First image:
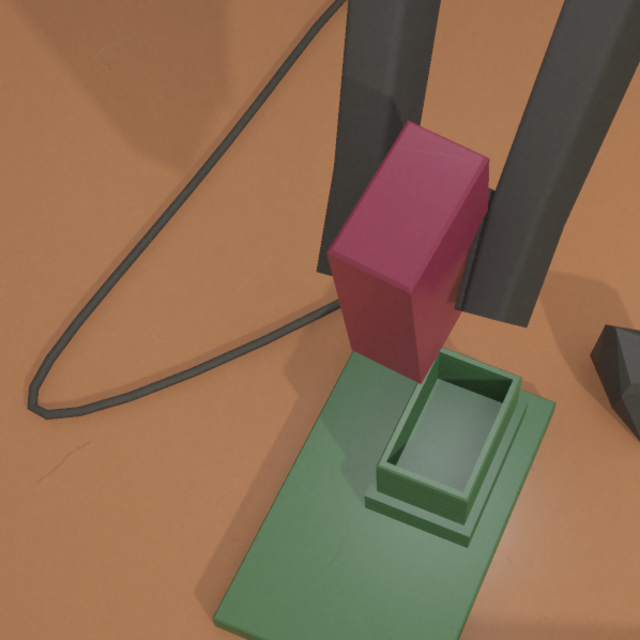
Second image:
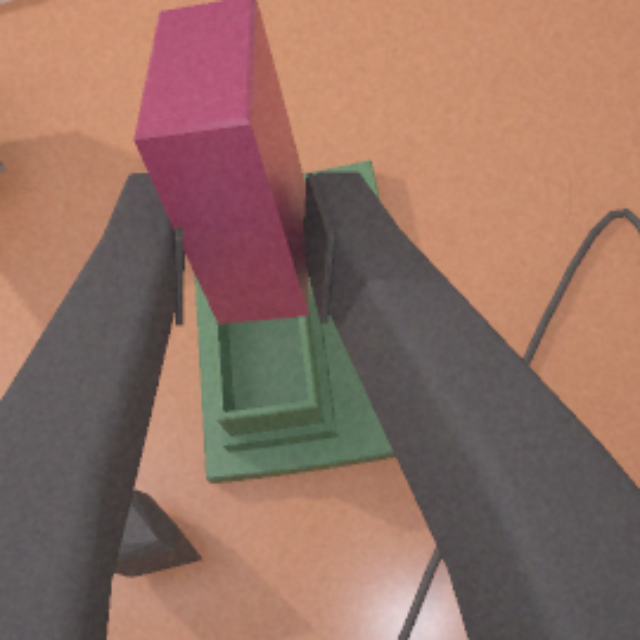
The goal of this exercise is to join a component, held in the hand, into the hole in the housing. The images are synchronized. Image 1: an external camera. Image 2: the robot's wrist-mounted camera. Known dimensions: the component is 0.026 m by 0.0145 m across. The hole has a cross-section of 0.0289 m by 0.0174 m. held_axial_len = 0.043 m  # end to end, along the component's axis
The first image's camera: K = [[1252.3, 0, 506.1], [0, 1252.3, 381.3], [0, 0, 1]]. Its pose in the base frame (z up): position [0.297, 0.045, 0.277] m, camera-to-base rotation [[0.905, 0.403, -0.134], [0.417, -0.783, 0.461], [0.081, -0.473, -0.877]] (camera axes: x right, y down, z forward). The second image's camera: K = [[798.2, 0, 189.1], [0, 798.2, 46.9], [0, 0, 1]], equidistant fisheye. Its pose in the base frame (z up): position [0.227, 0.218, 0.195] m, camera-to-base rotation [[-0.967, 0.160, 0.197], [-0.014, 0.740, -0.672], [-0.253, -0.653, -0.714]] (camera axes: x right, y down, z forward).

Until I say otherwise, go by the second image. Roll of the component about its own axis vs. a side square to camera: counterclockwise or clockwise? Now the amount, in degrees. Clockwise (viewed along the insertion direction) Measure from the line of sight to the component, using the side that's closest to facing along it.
16.2 degrees clockwise
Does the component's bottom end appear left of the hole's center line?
no
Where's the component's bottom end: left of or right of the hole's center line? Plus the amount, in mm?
8 mm right
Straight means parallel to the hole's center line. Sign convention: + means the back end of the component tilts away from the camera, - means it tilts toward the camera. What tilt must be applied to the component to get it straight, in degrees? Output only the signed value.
-9.5
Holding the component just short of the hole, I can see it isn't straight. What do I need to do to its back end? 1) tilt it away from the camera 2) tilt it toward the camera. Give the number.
2
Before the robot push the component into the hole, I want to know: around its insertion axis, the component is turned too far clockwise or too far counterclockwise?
Too far clockwise
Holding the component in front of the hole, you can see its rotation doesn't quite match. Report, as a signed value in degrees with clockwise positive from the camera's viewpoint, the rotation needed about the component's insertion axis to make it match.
-5.2 degrees
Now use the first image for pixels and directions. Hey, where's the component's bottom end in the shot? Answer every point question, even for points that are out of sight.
(420, 310)
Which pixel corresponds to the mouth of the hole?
(451, 419)
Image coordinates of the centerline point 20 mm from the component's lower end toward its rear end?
(415, 265)
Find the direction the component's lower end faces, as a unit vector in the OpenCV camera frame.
[-0.03, 0.33, 0.95]
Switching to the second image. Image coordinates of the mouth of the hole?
(259, 342)
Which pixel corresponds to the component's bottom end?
(266, 256)
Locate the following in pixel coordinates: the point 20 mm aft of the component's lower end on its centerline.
(239, 177)
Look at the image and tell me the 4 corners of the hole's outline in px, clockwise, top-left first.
(214, 287), (292, 274), (308, 400), (223, 412)
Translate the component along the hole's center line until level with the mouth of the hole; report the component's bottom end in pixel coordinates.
(298, 337)
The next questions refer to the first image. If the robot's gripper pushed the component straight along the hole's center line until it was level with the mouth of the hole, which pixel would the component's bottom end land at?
(416, 405)
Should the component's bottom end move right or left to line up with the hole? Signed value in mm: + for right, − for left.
+8
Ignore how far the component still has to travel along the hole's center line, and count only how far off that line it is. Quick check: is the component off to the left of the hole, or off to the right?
It's off to the left.
